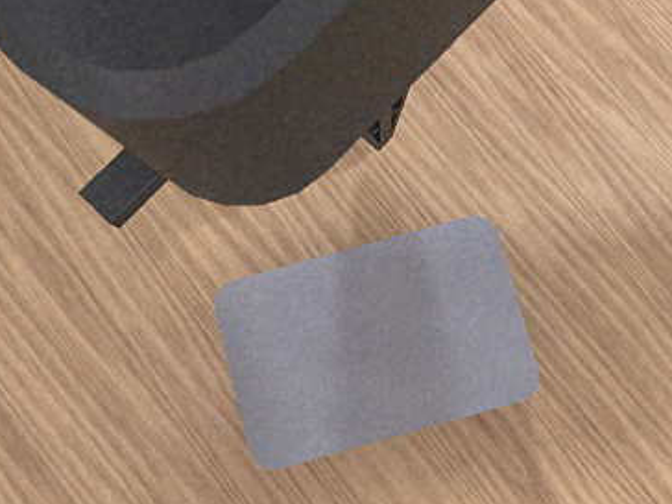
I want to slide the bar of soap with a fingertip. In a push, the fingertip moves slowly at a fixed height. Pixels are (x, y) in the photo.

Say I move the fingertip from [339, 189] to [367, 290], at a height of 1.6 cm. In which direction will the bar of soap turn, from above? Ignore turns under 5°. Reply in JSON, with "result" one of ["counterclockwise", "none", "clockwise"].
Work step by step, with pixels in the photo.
In the photo, it goes mostly down.
The center of mass is at [376, 340].
The push's line passes through the center of mass.
Pushing down, through the center of mass, slides it with almost no turn.
Answer: {"result": "none"}
